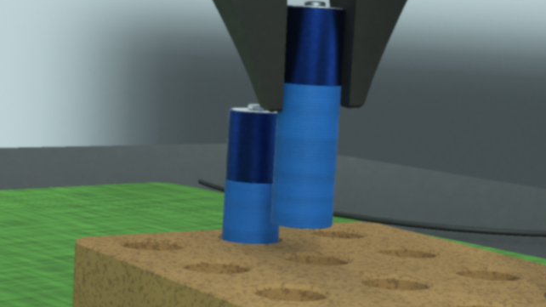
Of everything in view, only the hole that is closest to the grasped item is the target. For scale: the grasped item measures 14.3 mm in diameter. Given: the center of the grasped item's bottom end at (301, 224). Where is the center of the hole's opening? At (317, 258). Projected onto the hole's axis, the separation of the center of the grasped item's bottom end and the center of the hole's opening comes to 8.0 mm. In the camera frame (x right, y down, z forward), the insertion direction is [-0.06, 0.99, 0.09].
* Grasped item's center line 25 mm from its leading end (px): (307, 116)
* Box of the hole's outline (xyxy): [285, 252, 348, 264]
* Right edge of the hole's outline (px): (348, 260)
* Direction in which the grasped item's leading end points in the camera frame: [-0.06, 0.99, 0.09]
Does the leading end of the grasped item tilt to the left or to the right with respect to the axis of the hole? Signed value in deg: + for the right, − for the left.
0
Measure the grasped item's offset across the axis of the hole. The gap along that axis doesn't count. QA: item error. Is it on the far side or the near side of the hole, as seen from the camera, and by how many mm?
Near side, 2.1 mm
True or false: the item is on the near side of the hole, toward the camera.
True
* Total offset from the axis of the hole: 4.7 mm
